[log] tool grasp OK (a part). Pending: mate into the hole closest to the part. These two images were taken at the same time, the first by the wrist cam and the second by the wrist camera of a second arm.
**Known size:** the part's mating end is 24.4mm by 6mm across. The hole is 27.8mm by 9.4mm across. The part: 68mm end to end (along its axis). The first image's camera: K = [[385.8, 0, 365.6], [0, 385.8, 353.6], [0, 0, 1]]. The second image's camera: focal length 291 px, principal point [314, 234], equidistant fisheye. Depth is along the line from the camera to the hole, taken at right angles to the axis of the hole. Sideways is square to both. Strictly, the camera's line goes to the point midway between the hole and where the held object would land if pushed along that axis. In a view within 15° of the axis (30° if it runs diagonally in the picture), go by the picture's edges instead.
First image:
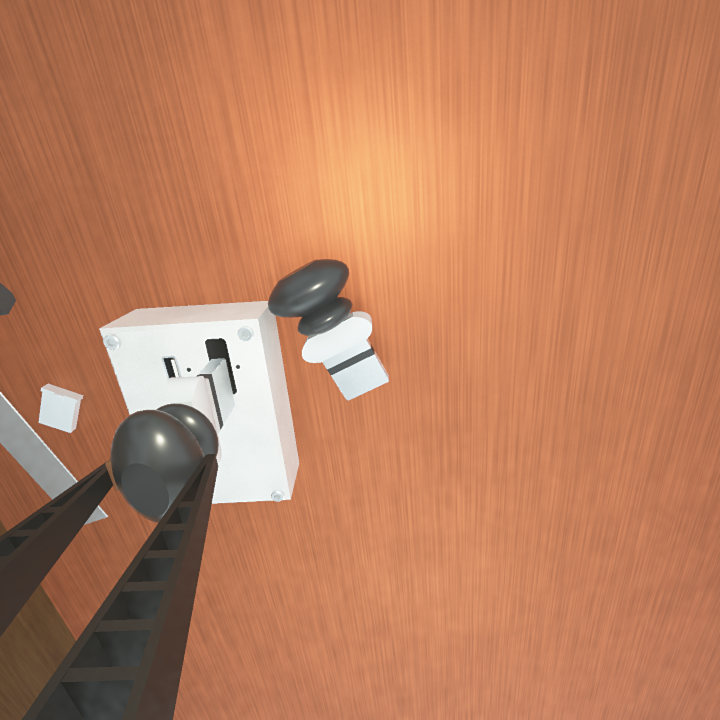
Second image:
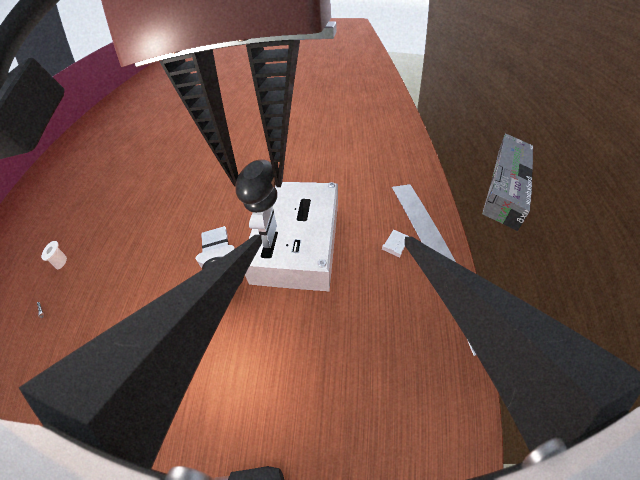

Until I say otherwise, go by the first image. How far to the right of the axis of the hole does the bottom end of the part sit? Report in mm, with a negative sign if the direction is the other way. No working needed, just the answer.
4.8

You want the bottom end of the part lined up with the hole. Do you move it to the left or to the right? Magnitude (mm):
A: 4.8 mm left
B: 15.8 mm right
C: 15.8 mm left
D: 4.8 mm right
A

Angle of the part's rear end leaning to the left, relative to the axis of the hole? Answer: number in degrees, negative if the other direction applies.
0.0

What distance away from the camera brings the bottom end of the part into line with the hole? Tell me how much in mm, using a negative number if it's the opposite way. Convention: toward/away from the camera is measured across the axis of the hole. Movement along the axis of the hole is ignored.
-4.6
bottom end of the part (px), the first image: [224, 382]
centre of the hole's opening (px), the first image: [221, 367]
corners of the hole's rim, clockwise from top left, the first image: [203, 339], [225, 337], [237, 394], [217, 395]
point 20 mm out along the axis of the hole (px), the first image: [204, 389]
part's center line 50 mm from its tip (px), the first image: [173, 452]
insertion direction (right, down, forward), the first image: [0.00, -0.39, 0.92]
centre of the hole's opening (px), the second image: [269, 244]
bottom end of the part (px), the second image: [270, 236]
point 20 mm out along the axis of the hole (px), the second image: [264, 227]
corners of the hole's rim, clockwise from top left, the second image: [267, 230], [278, 231], [271, 258], [259, 257]
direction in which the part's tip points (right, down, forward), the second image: [0.06, 0.65, 0.76]
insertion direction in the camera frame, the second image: [0.06, 0.65, 0.76]
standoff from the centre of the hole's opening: 1.5 mm
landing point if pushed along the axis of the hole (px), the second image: [270, 237]
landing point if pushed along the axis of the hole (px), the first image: [225, 380]
